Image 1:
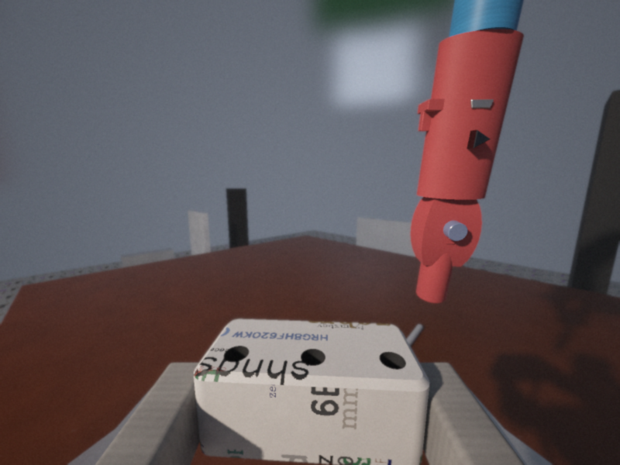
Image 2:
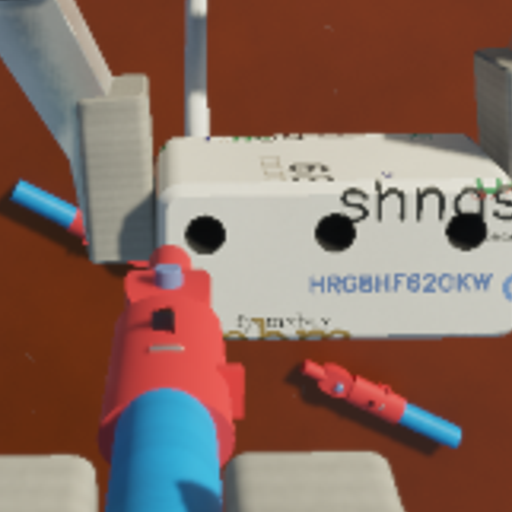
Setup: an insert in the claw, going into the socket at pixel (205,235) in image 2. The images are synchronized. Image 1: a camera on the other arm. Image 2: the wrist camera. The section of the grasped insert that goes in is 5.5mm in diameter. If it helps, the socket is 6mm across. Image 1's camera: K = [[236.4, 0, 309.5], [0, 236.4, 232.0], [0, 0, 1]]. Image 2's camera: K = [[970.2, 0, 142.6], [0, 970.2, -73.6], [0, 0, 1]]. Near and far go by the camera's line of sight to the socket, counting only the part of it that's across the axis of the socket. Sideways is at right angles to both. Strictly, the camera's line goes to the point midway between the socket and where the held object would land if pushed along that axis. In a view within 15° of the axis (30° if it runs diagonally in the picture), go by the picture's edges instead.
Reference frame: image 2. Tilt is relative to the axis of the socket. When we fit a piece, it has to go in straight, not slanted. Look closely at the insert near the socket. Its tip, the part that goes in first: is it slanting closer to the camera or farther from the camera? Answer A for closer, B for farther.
B
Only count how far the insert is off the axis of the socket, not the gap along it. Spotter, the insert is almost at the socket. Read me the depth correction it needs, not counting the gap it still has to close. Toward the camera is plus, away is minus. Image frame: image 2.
-4.8 mm
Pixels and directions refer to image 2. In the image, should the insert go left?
No
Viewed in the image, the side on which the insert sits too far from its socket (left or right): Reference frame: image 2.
Left
